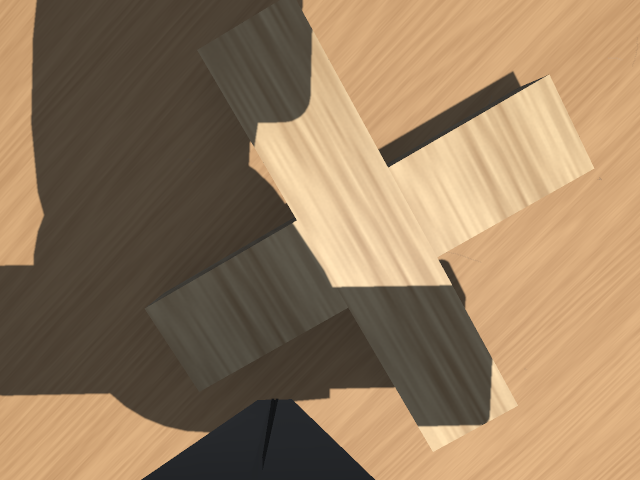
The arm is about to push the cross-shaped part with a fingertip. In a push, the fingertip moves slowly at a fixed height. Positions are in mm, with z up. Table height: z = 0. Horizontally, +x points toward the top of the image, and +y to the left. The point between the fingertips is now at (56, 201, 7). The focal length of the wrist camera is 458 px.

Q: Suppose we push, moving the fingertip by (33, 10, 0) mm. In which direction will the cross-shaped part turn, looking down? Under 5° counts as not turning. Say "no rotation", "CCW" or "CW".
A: CW
